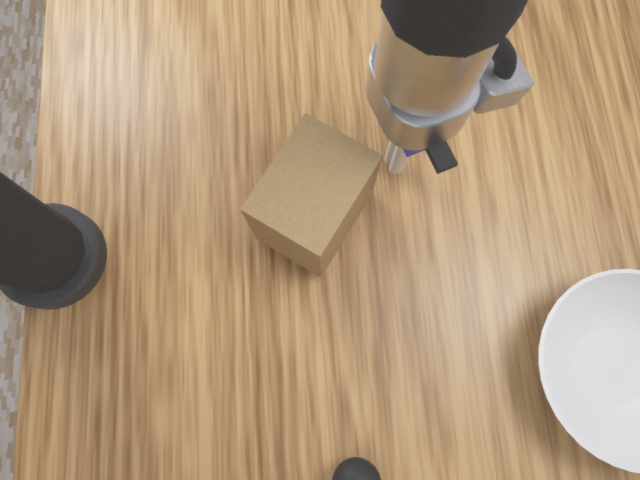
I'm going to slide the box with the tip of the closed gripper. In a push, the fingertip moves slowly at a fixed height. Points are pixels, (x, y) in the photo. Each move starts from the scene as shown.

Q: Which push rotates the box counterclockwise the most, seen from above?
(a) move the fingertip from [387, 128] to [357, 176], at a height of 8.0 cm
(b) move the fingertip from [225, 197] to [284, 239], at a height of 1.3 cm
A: (b)

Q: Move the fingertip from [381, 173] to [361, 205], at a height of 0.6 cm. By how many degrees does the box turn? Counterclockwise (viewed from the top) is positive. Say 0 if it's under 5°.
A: -18
